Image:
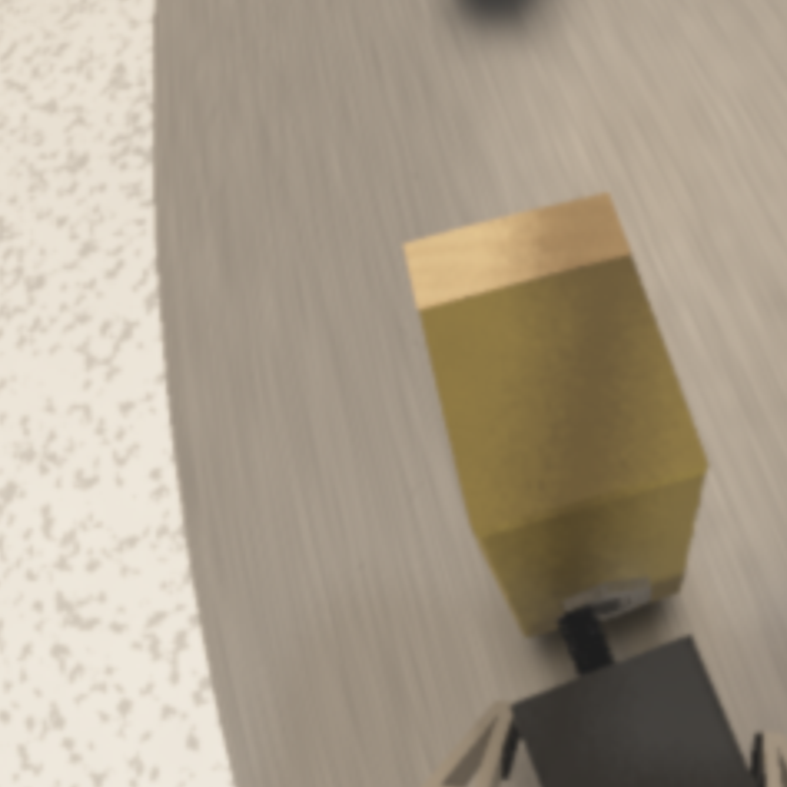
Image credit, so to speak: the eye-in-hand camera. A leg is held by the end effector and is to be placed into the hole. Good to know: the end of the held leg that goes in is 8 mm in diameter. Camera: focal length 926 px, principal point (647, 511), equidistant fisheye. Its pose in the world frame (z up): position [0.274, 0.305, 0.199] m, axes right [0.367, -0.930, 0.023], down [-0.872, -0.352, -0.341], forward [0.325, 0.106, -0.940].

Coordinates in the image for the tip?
(574, 613)
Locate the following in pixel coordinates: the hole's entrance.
(609, 606)
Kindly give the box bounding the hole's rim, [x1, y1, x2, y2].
[586, 597, 632, 615]
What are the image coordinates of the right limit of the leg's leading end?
(594, 606)
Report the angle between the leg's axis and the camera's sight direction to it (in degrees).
76 deg
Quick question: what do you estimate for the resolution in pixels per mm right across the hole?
5.3
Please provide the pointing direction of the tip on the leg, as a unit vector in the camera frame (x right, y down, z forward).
[-0.38, -0.87, 0.31]
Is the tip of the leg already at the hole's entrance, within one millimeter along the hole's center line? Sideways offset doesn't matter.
yes
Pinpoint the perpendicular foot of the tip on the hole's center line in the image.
(610, 609)
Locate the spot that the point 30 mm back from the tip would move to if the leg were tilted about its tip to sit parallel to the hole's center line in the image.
(622, 769)
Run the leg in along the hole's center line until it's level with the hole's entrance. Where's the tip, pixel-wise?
(573, 610)
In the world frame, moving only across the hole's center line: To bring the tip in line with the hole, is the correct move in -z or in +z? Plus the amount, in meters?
Can't tell exactly from this view: probably between 0.0130 m -z and 0.0010 m -z. I'd look again from closer, or from another side.
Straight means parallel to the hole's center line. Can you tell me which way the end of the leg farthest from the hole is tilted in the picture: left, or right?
Right
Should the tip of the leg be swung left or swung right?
It should be swung right.
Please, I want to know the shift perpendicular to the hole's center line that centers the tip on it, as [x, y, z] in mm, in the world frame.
[4.3, -5.3, -4.8]
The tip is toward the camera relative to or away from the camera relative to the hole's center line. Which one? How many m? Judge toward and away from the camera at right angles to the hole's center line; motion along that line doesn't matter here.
Can't tell exactly from this view: probably between 0.0110 m toward and 0.0010 m away. A closer look or another angle would help.
